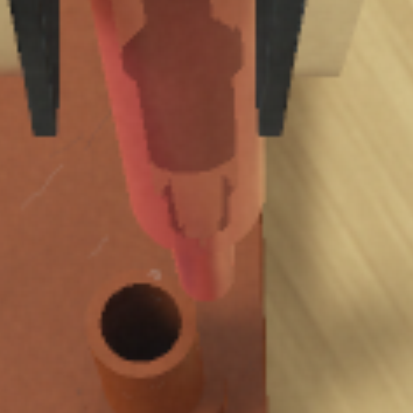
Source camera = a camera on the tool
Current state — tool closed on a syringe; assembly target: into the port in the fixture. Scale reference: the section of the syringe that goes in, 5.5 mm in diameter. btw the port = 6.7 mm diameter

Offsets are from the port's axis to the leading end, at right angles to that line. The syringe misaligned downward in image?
No
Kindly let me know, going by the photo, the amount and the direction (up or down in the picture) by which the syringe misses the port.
Up, 3.1 mm
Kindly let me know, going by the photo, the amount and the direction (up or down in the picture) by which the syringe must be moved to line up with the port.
Down, 3.1 mm
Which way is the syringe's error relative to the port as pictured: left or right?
Right
